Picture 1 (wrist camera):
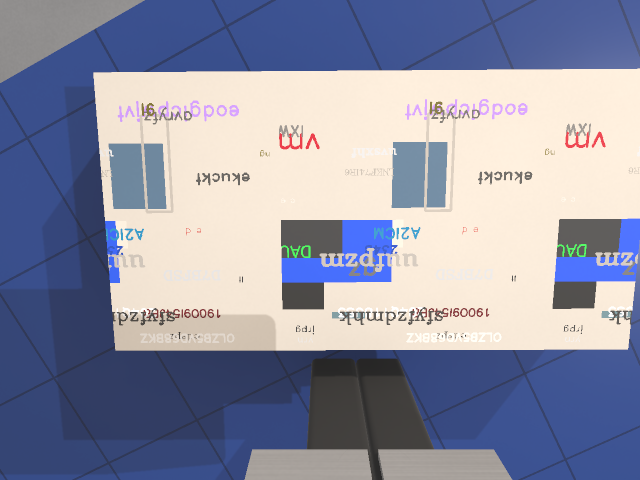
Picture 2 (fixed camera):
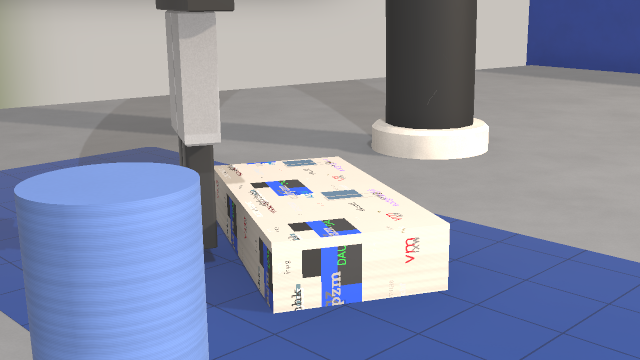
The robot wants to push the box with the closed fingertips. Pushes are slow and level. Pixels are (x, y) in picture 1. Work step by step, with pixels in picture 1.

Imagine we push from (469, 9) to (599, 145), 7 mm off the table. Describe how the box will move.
Center of mass: (367, 211)
Looking along the push, its line passes 60 mm left of the center of mass.
Pushing on the left turns it clockwise.
Answer: It slides, and turns clockwise by about 15° (seen from above).
